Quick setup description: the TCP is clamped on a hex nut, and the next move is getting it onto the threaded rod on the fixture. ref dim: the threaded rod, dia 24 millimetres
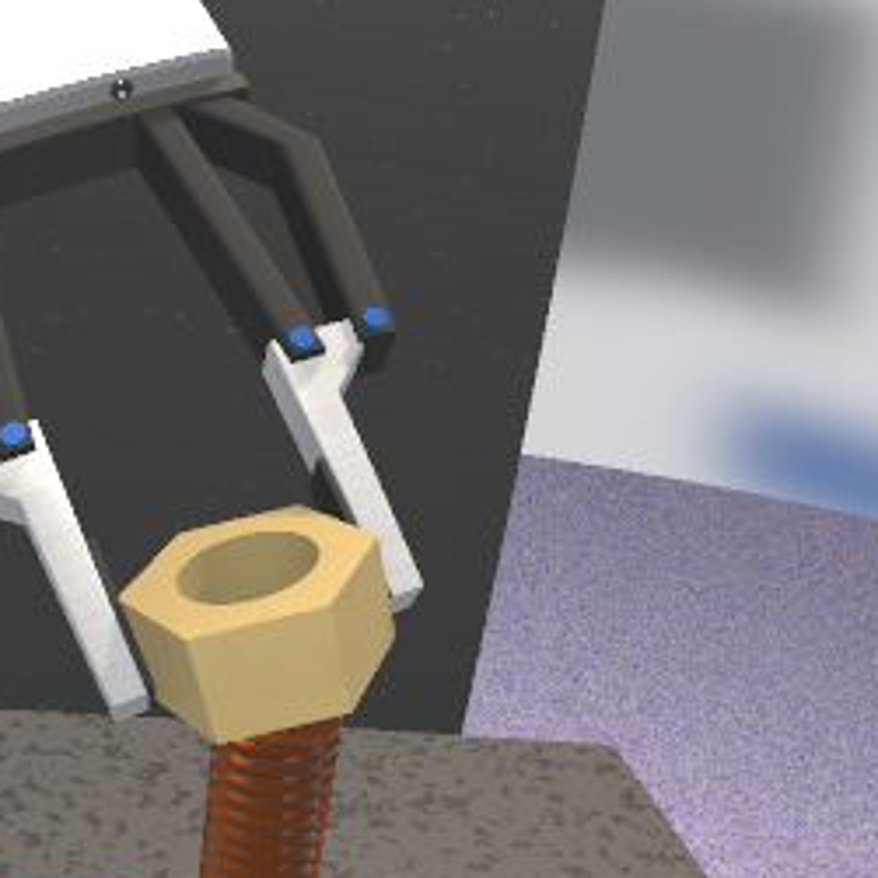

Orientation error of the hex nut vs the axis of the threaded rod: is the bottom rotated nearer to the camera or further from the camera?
further

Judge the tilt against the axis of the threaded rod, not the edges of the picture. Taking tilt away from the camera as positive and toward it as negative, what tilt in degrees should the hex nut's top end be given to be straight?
+10°

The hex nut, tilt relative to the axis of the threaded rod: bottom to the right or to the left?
right

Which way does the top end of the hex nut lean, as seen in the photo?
Left

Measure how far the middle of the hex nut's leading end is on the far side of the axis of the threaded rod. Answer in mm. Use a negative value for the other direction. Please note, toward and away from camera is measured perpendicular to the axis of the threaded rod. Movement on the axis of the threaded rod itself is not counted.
-3.4

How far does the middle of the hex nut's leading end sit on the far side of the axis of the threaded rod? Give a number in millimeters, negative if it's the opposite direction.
-3.4

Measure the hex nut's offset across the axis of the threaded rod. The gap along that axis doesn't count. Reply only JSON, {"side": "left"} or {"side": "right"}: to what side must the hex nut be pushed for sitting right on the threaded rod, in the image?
{"side": "right"}

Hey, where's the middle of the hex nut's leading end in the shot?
[272, 666]

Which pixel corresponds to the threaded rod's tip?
[280, 706]

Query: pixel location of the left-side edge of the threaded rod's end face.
[220, 699]

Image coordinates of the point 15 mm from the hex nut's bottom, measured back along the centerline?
[254, 593]

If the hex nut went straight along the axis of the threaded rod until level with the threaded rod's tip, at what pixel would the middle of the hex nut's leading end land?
[266, 713]

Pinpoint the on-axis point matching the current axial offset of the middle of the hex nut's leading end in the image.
[286, 660]
